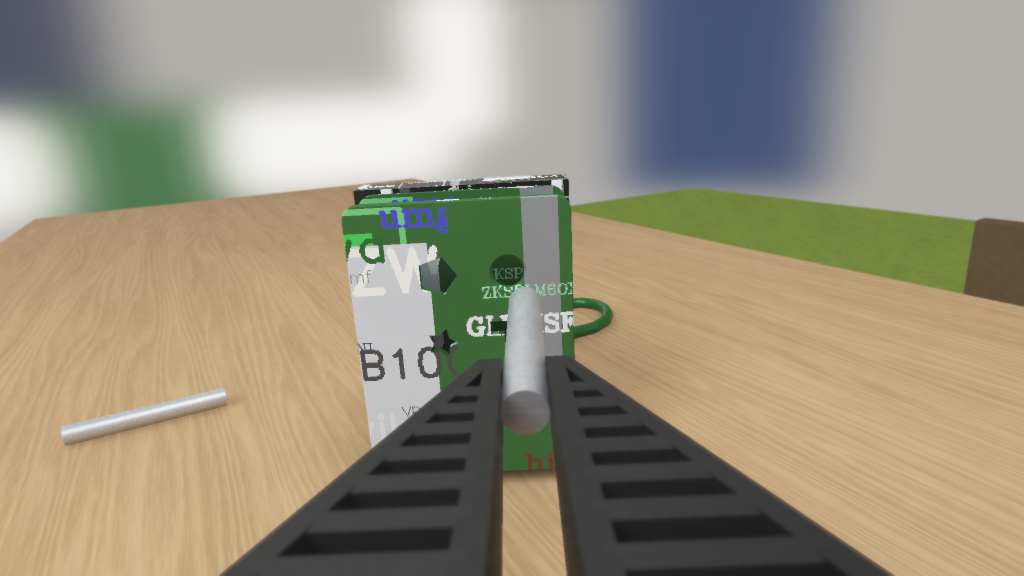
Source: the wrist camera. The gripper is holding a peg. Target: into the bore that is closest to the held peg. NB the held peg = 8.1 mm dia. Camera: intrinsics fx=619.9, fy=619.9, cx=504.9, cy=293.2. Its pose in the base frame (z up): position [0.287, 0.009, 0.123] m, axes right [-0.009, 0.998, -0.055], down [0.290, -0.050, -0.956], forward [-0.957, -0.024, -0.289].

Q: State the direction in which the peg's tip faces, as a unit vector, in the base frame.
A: [-1.00, 0.02, -0.01]

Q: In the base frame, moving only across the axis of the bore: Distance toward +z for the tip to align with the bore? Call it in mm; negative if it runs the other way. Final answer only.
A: 0.0

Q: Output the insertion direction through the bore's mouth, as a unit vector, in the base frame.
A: [-1.00, 0.00, 0.00]

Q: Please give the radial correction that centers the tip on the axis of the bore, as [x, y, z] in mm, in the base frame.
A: [0.0, -4.3, 0.0]

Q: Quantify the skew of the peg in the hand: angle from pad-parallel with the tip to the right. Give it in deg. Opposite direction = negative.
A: 1

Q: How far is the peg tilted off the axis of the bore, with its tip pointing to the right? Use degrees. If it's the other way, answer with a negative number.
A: 1

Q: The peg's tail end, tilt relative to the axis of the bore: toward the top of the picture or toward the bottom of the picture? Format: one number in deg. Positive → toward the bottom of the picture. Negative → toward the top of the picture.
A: 0

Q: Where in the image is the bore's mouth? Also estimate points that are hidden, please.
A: [508, 272]

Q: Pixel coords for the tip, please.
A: [524, 301]

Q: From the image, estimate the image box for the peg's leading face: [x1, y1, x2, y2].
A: [508, 286, 540, 316]

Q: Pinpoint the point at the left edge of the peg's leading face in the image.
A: [508, 301]

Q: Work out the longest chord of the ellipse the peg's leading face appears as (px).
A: 31 px

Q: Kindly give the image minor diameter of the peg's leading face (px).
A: 30 px

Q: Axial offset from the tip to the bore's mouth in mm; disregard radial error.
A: Hard to tell from nearly end-on: probably 27 to 47 mm. A look from the side would settle it.

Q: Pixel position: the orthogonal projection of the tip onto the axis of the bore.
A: [507, 302]

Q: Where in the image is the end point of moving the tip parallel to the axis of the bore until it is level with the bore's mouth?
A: [522, 272]

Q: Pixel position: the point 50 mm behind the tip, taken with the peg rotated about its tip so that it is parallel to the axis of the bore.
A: [530, 385]
